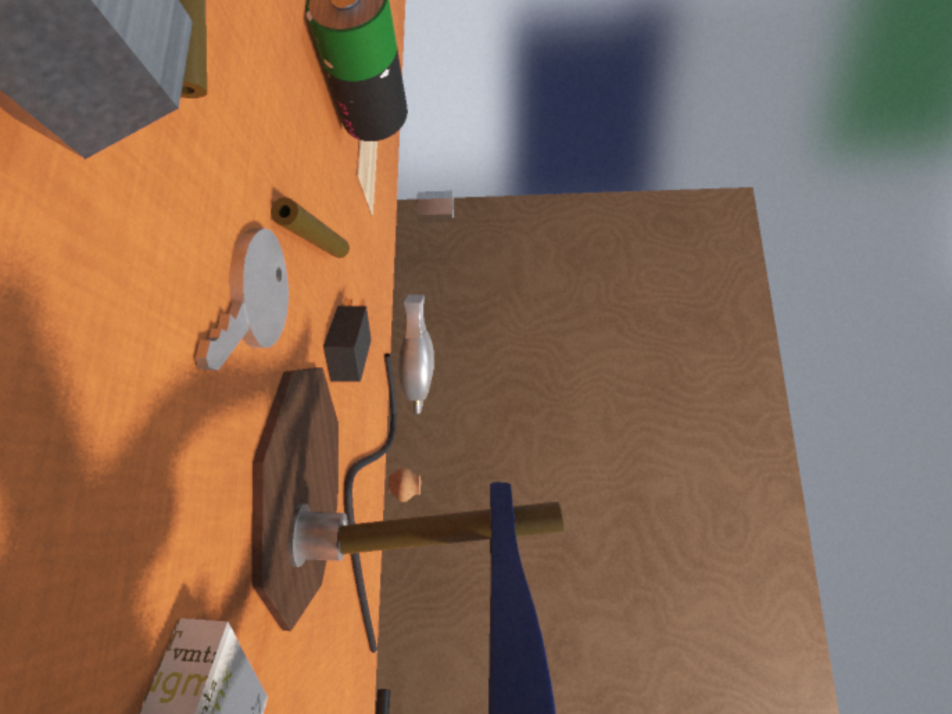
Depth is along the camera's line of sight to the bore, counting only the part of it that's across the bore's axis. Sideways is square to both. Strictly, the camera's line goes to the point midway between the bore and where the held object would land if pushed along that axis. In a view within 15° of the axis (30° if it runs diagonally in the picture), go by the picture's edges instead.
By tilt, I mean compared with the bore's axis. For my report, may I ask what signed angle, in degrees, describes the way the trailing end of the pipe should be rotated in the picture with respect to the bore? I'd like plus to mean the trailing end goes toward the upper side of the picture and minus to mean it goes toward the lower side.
-8°

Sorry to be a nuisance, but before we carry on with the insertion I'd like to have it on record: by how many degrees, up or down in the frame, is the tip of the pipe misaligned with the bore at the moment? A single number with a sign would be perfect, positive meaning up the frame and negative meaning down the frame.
-8°

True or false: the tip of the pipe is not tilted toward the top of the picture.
True

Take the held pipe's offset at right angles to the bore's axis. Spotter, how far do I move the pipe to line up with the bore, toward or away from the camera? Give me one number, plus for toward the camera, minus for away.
-4.6 mm

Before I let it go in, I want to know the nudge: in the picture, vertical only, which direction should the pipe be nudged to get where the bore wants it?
Up

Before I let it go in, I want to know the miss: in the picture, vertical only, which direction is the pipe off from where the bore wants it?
Down
